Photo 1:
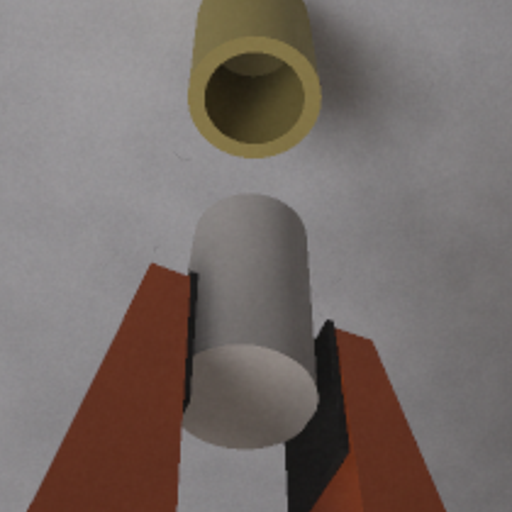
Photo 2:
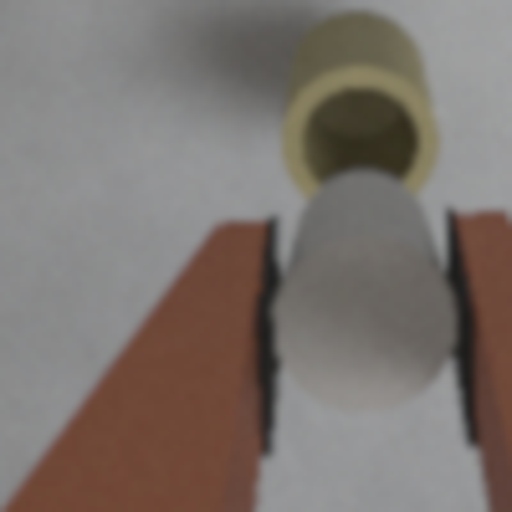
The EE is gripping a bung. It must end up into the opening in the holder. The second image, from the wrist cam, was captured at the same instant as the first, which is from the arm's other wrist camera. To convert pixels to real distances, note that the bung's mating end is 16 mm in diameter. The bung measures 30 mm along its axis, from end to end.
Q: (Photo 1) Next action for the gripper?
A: Tilt the bung's back end 2° right and 6° towards the camera, pivoting on its tip. Move the bung 0.9 mm right and 2.1 mm towards the camera. Then guide it straight in.
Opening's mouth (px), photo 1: [254, 99]
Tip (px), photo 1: [250, 239]
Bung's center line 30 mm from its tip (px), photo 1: [242, 397]
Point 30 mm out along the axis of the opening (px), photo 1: [256, 183]
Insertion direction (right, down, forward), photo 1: [0.00, -0.33, 0.94]
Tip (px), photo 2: [363, 236]
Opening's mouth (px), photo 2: [360, 143]
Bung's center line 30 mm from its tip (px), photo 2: [365, 323]
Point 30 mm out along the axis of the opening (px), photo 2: [363, 218]
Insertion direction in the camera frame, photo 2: [-0.04, -0.21, 0.98]
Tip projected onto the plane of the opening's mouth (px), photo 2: [359, 127]
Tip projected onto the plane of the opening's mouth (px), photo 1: [249, 110]
